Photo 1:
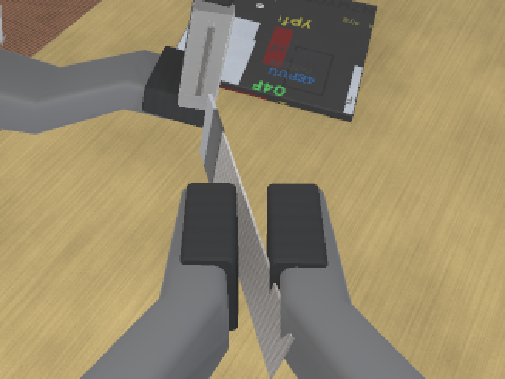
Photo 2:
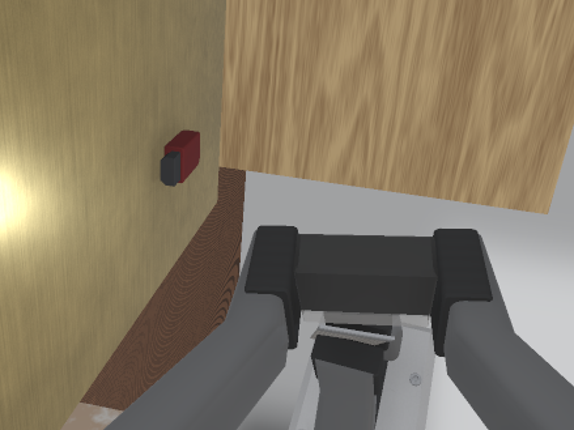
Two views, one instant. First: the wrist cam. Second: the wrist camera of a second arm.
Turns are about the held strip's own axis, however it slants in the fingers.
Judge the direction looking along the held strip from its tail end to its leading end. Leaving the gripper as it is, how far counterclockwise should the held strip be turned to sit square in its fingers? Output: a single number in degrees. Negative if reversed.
10

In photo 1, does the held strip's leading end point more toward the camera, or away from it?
away

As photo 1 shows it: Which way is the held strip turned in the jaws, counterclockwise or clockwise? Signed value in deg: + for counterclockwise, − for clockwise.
-10

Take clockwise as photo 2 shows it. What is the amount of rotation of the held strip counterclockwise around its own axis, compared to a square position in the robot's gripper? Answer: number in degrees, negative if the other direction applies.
10

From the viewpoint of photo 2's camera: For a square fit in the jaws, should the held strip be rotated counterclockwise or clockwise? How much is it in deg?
10° clockwise

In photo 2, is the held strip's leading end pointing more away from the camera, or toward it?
toward
